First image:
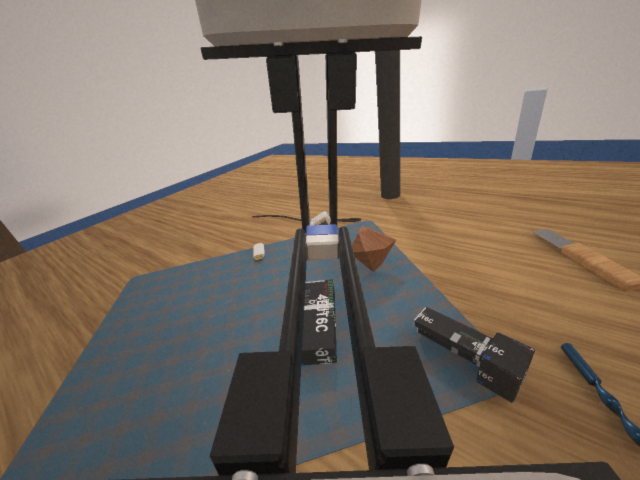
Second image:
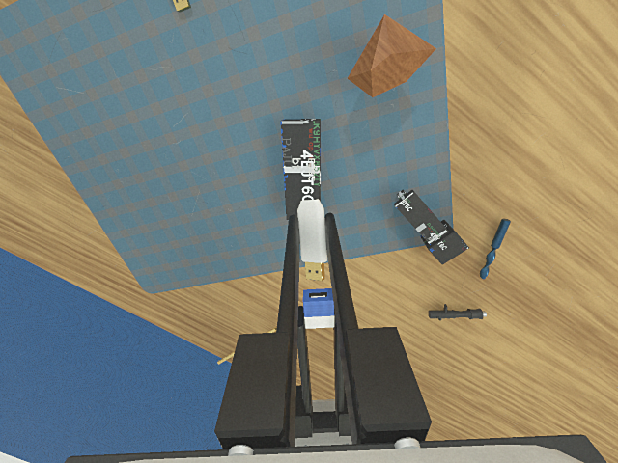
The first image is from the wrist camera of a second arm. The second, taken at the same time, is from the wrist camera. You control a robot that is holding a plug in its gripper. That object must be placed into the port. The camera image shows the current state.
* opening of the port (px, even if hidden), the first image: (321, 233)
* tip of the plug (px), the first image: (320, 226)
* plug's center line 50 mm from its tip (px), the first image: (319, 218)
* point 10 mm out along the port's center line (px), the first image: (321, 226)
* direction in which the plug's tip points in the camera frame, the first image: [0.02, 0.20, -0.98]
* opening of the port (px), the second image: (318, 294)
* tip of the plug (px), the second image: (315, 279)
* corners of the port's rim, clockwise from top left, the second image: (308, 293), (327, 292), (327, 296), (308, 297)
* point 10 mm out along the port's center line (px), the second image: (317, 282)
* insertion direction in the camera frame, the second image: [0.06, 0.90, 0.42]
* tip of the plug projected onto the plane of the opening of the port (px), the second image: (316, 294)
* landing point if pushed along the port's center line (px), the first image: (320, 234)
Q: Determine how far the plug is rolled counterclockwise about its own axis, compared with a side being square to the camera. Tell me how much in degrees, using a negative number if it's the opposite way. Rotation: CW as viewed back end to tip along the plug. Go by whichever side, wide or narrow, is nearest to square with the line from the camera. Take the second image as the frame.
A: -31.2
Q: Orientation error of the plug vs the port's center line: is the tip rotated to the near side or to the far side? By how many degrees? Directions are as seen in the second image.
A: near side, 17.5°
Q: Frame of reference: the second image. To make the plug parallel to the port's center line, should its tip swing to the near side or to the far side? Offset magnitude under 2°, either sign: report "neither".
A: far side
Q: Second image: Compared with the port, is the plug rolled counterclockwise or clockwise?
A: clockwise
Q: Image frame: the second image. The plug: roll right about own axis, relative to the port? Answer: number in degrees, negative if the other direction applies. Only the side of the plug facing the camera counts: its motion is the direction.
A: -30.8
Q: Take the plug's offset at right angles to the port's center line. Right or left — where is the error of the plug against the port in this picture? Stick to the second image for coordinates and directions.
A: Left
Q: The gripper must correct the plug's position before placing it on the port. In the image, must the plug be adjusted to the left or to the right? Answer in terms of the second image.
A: To the right
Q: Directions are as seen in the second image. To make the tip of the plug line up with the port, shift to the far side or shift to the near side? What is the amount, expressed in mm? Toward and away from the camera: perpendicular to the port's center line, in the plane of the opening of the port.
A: near side, 1.0 mm
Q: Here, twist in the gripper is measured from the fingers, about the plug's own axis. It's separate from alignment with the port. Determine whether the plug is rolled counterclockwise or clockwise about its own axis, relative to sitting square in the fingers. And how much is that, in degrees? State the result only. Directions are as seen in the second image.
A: clockwise, 31.0°
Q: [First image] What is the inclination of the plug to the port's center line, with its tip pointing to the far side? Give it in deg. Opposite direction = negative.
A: -17.5
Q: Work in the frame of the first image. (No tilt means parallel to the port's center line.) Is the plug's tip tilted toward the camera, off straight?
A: Yes.
